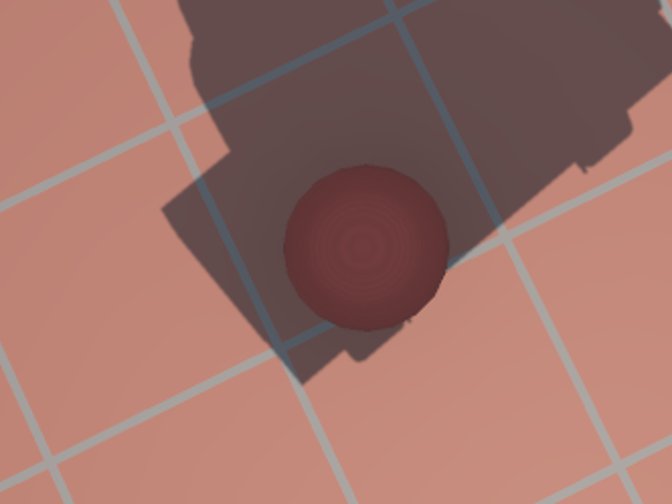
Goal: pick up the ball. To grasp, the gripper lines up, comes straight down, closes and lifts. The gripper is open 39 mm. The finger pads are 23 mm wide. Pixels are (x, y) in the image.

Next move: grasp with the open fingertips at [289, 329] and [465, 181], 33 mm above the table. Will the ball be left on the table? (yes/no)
yes
